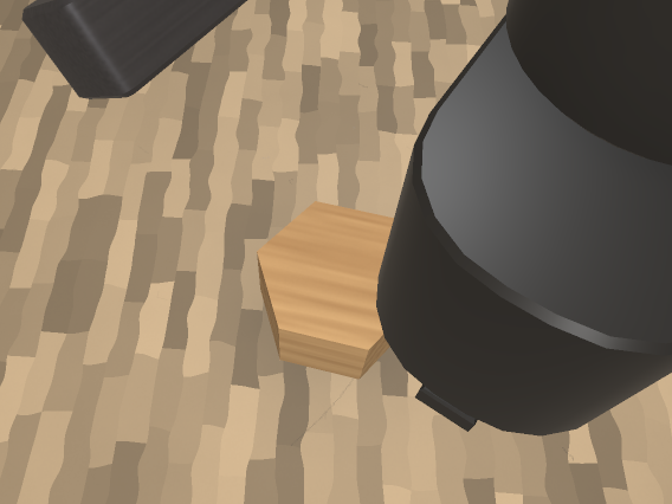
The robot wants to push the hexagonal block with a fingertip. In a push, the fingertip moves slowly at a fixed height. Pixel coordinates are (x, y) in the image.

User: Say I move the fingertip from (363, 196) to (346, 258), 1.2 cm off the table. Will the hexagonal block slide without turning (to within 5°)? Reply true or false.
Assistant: true
